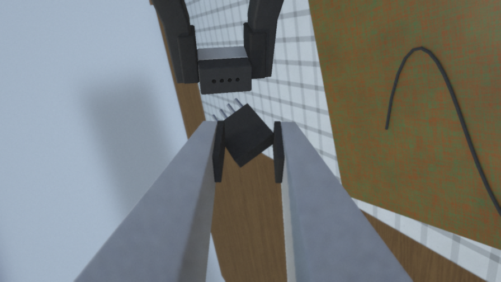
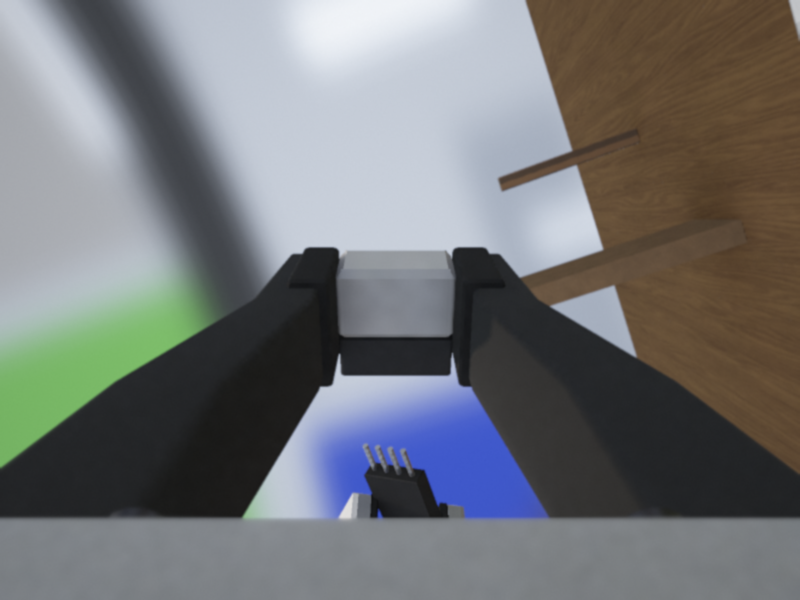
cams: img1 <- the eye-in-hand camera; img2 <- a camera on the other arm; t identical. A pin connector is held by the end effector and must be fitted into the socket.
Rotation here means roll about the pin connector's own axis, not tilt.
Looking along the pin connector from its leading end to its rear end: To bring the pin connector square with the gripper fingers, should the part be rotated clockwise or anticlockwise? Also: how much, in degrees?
Anticlockwise, 26°

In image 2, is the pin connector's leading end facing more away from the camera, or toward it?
Toward

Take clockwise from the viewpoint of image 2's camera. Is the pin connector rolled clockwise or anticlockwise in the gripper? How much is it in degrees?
Clockwise, 26°

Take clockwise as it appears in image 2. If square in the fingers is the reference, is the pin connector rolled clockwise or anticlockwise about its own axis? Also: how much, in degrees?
Clockwise, 26°

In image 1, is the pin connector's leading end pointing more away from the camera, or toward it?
Away

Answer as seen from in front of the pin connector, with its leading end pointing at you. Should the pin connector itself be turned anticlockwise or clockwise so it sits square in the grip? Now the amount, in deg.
Anticlockwise, 26°
